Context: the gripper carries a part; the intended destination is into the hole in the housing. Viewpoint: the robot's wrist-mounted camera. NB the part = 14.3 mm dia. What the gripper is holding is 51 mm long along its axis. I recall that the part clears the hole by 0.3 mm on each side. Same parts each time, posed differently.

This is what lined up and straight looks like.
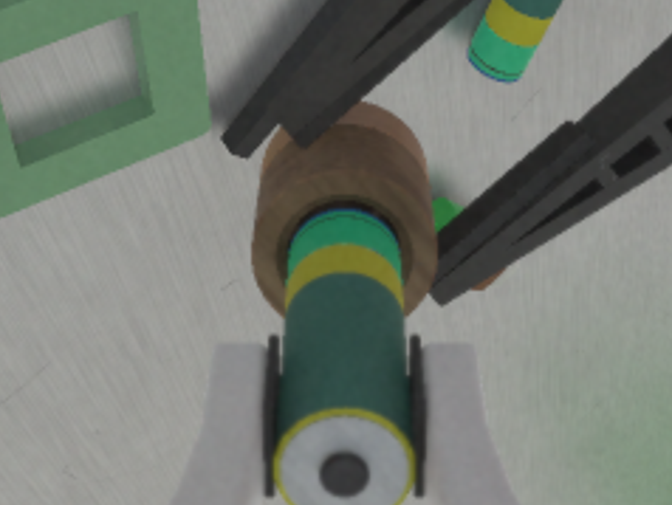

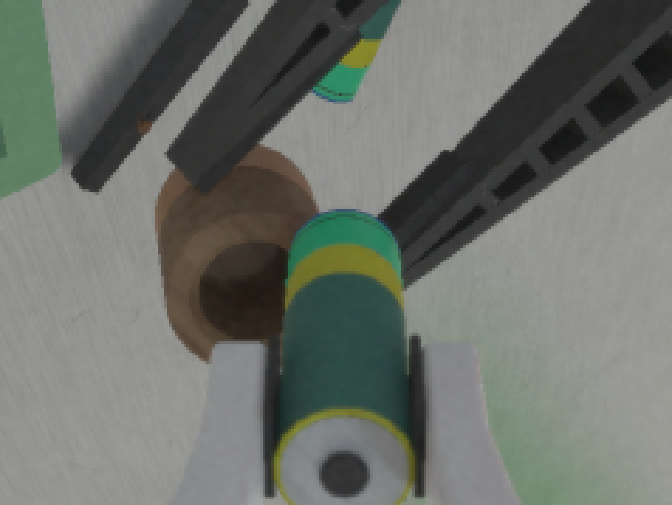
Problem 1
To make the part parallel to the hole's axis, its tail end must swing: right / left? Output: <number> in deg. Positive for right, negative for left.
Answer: 8.8

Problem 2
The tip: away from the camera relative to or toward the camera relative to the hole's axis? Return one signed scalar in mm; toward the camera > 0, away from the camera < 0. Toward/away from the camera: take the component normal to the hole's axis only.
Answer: 5.1

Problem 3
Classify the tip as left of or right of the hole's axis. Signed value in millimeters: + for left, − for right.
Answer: -12.7
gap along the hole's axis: 7.3 mm

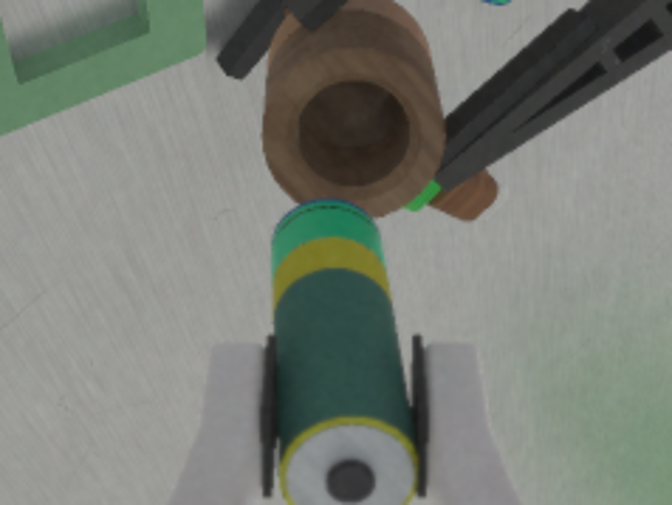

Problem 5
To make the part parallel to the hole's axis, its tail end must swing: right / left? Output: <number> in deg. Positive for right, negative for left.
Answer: -2.2

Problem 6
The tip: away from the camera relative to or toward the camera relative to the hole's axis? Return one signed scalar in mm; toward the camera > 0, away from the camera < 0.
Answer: -10.3

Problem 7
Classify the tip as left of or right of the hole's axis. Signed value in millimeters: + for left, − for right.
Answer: 4.1

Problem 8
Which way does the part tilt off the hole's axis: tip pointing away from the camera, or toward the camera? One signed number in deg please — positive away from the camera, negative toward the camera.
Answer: -2.0
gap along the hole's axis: 10.9 mm

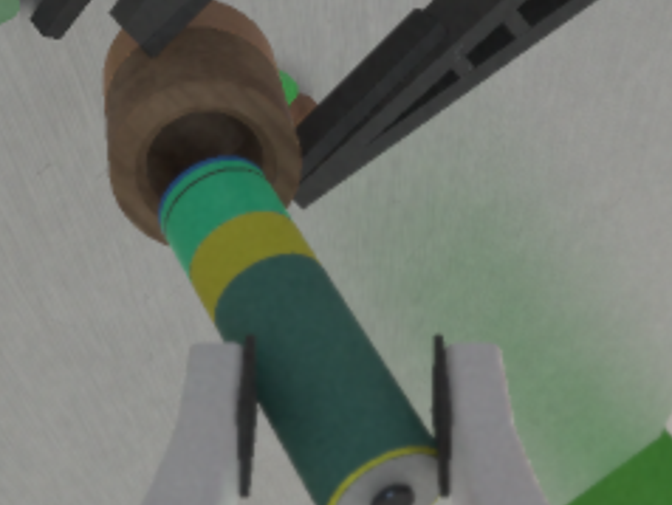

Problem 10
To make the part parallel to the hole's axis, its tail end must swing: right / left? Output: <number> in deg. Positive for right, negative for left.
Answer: -15.0

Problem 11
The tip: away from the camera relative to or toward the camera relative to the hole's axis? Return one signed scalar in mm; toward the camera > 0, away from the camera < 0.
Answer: -1.9

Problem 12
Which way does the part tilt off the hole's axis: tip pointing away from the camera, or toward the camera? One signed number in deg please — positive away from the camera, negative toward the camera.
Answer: -13.7
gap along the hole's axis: 4.6 mm

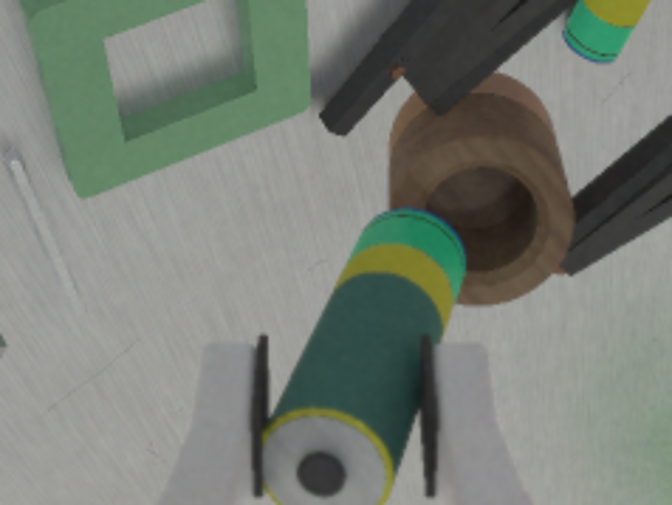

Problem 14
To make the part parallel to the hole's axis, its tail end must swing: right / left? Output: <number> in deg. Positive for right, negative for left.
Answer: 10.8

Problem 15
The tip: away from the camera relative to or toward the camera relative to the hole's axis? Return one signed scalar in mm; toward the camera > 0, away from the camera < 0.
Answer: -2.0

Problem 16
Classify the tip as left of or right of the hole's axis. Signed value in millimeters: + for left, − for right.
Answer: 9.2
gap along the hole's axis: 4.0 mm

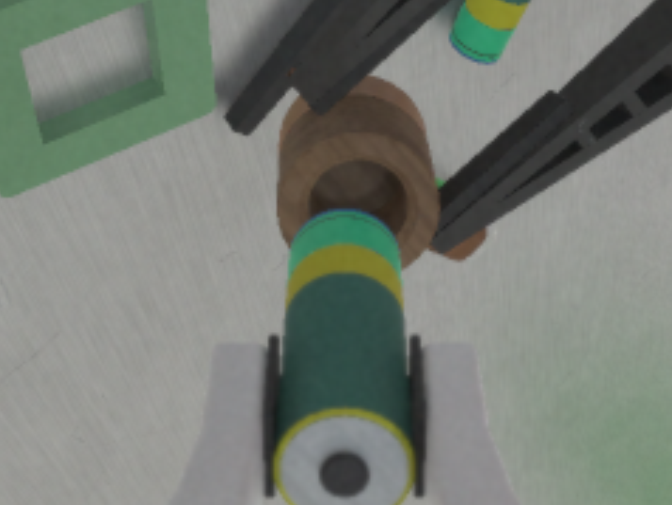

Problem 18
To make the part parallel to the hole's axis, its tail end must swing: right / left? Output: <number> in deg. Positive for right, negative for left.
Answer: 1.4

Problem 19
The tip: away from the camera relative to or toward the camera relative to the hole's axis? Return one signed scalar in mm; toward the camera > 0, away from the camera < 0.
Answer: 6.3

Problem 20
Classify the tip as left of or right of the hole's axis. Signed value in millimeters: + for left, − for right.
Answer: 2.4

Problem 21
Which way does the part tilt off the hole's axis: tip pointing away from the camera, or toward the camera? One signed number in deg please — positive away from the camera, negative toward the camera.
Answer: 0.3
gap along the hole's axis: 29.2 mm

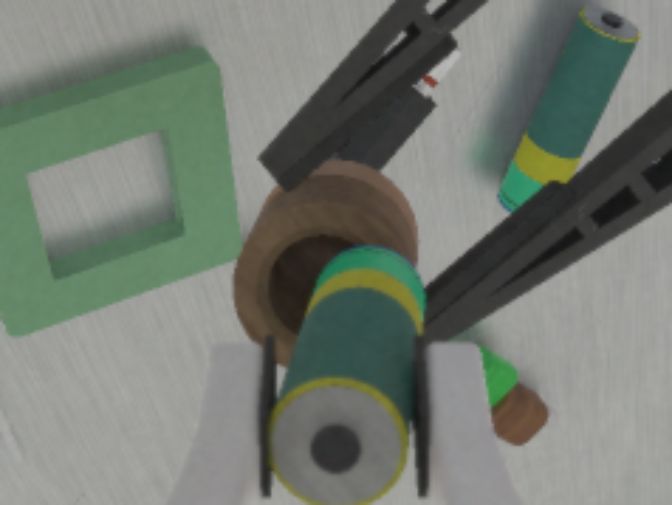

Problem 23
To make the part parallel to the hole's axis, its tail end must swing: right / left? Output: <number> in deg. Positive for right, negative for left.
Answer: 1.0

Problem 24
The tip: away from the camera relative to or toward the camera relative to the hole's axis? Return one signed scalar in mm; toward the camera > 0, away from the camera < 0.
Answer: 1.3

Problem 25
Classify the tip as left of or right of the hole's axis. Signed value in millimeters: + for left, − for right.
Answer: -6.2

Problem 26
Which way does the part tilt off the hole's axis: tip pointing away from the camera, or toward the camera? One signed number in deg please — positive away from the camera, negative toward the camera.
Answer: -0.3
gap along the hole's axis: 2.2 mm
